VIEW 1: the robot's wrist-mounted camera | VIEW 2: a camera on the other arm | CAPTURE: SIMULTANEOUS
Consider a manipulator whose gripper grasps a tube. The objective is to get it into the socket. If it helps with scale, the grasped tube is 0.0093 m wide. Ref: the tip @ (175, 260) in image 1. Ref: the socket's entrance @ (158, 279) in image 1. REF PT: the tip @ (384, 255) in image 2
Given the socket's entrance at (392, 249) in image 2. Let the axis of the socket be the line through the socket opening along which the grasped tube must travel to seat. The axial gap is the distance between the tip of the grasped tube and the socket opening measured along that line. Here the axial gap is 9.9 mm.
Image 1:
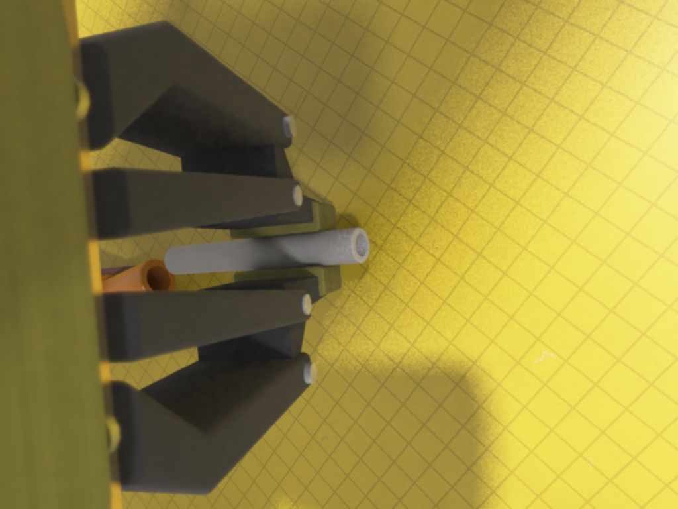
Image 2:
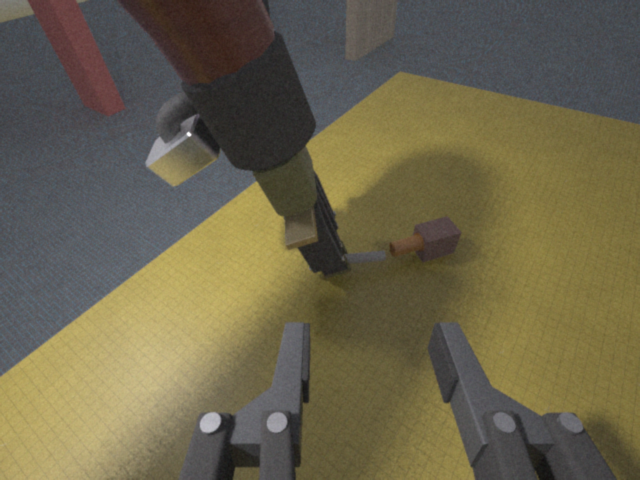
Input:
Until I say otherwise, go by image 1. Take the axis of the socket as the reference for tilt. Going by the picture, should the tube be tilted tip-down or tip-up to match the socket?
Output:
tip-down
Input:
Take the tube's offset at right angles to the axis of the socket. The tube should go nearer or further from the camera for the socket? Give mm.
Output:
Nearer, 1 mm.
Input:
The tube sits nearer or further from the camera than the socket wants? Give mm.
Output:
Further, 1 mm.
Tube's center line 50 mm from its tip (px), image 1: (295, 250)
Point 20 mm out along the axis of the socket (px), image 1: (197, 263)
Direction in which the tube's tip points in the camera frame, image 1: [-0.84, 0.06, 0.54]
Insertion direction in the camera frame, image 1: [-0.81, 0.28, 0.52]
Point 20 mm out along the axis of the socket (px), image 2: (372, 255)
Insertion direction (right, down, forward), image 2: [0.95, -0.25, 0.19]
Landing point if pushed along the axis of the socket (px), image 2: (393, 252)
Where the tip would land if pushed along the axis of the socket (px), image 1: (157, 268)
